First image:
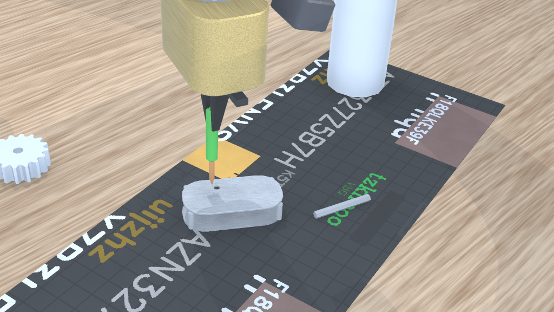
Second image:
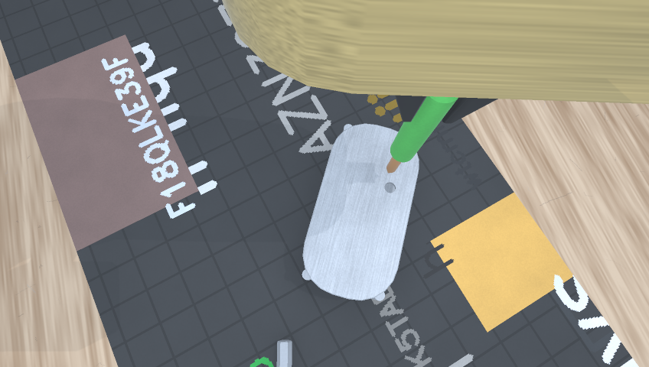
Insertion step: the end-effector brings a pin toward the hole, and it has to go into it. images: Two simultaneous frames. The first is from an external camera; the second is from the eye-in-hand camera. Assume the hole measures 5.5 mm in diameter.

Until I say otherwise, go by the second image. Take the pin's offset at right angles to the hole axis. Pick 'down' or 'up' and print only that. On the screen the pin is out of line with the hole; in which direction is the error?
up
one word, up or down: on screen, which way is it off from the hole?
up
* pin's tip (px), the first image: (211, 184)
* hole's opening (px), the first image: (216, 187)
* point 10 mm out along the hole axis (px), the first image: (216, 178)
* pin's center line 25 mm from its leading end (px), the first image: (211, 161)
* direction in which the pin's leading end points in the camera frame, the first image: [-0.06, 0.80, 0.60]
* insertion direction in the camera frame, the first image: [-0.06, 0.80, 0.60]
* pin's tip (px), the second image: (388, 172)
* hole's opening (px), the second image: (390, 187)
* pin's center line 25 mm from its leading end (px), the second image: (400, 154)
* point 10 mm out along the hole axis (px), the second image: (394, 182)
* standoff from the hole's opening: 7.0 mm
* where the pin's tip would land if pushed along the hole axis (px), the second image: (385, 176)
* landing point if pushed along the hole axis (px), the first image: (211, 190)
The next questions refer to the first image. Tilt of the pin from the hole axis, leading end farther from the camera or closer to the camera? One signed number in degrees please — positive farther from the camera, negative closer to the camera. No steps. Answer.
0
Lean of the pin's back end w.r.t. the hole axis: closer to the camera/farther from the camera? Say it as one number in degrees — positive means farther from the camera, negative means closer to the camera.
0
